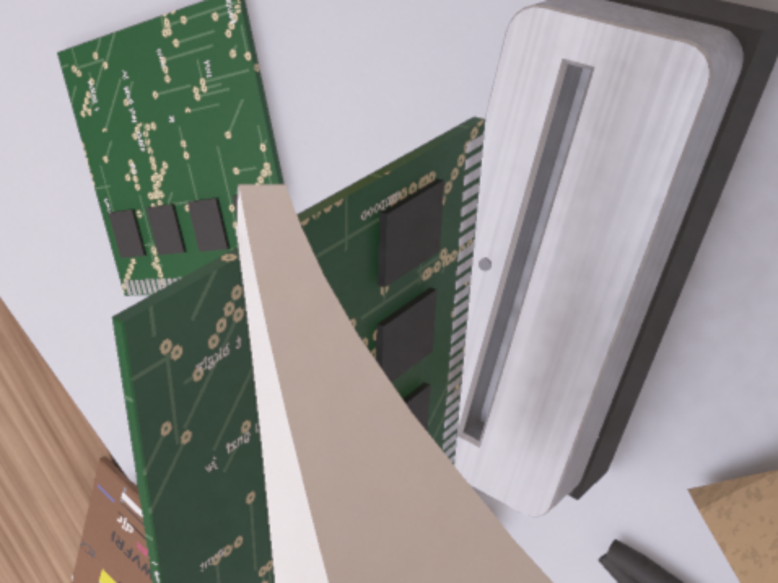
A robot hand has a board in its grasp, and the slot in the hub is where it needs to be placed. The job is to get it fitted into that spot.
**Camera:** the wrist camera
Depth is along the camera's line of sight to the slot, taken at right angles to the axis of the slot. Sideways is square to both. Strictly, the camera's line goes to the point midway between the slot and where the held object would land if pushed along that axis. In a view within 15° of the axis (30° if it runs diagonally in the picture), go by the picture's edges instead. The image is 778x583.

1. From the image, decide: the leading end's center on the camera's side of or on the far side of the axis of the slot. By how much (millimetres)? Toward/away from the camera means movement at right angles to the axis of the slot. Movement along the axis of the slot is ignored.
0 mm
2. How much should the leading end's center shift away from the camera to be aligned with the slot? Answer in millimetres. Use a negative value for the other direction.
0
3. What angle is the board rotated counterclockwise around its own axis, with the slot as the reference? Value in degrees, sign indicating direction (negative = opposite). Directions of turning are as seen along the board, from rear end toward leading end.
7
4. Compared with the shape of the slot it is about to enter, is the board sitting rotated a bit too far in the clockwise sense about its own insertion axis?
No
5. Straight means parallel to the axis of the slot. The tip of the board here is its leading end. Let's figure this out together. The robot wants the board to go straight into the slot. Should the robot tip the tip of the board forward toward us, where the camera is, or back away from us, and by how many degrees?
Back away from us, 4 degrees.
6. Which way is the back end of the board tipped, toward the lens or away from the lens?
Away from the lens
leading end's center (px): (462, 330)
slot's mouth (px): (516, 276)
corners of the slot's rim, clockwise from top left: (565, 64), (588, 70), (477, 442), (460, 434)
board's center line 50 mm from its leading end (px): (210, 520)
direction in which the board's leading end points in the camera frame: [0.70, -0.48, 0.53]
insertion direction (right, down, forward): [0.70, -0.41, 0.59]
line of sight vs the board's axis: 41 deg
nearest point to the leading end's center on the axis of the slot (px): (450, 316)
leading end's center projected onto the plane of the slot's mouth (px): (526, 289)
